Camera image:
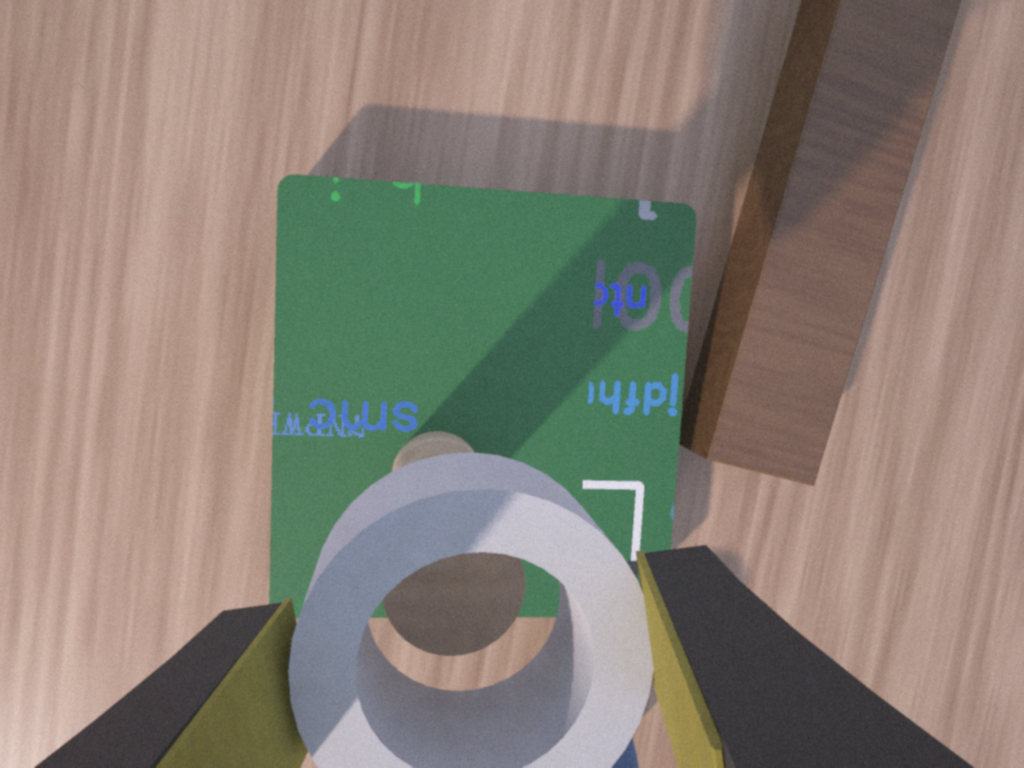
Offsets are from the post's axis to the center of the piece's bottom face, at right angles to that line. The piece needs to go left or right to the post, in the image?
Left
